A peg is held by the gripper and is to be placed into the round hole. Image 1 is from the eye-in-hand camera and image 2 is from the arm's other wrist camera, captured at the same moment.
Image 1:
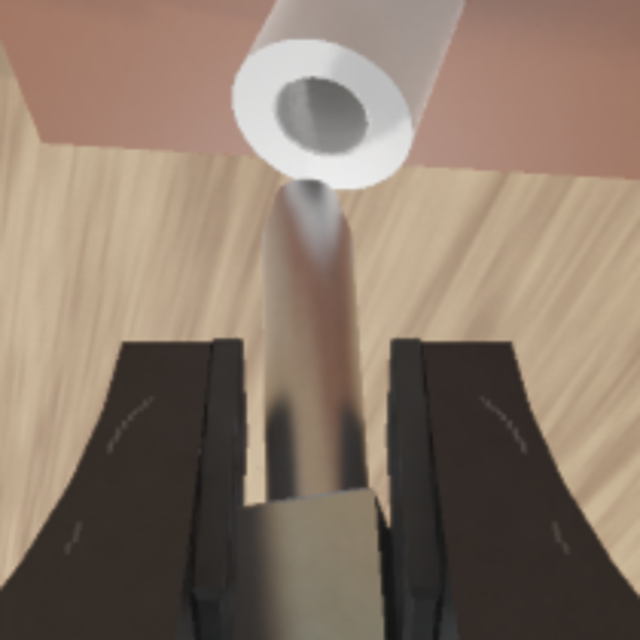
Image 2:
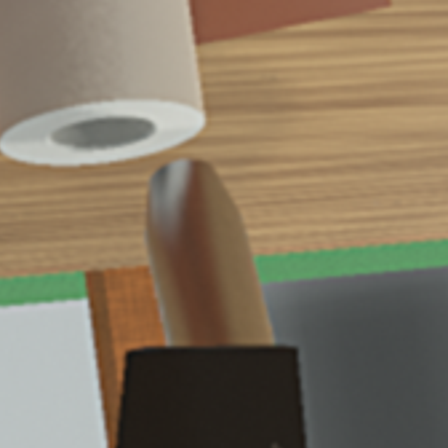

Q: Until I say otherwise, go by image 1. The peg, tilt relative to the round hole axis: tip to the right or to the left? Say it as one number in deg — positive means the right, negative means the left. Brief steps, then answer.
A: Tip at x=305, y=199
30 mm back along its center line: x=318, y=523
If it were straight, that would be at x=177, y=490
The difference has a component of 142.9 px to the right
At about 14.63 px/mm, that's 142.9 / 14.63 = 9.8 mm
Its rear end leans asin(9.8 / 30) = 19° that way, so its tip points to the left
So: -19
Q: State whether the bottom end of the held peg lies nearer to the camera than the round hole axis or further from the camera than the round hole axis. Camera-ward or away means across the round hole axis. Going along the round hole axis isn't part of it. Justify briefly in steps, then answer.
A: Image 1: tip at x=305, y=199, round hole at x=321, y=117
Image 2: tip at x=182, y=179, round hole at x=102, y=134
Let g be the gap along the axis, d the offset away from image 1's camera, and s the offset to the right in image 1
s ≈ 1.5 mm
In image 1 it looks 6.5 mm out along the axis: 0.67 g + 0.74 d - 0.01 s = 6.5
In image 2 it looks 3.9 mm out along the axis: 0.96 g + 0.07 d - 0.27 s = 3.9
Solving: g = 4.1 mm, d = 5.1 mm
So: further
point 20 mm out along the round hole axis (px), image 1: x=242, y=291
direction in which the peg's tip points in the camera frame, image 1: [-0.03, -0.80, 0.60]
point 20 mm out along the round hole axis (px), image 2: x=138, y=405
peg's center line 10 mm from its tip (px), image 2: x=210, y=298
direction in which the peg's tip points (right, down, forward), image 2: [-0.21, -0.89, 0.41]
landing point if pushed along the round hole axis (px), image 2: x=174, y=125
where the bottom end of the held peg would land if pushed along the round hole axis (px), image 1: x=319, y=167
